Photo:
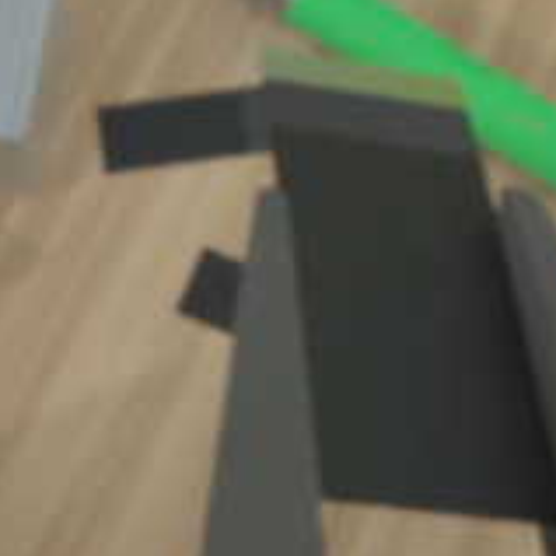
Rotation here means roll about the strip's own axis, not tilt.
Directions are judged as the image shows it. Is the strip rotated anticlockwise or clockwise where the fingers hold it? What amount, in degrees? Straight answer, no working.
12 degrees clockwise
